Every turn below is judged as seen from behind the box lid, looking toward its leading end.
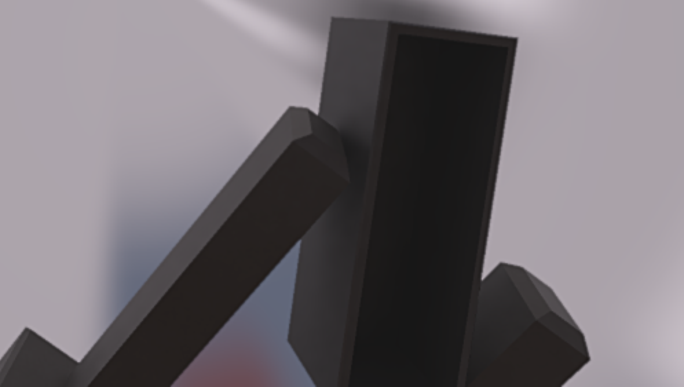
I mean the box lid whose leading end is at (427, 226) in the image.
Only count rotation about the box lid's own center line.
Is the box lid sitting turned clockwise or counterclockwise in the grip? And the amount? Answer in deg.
29.6° clockwise
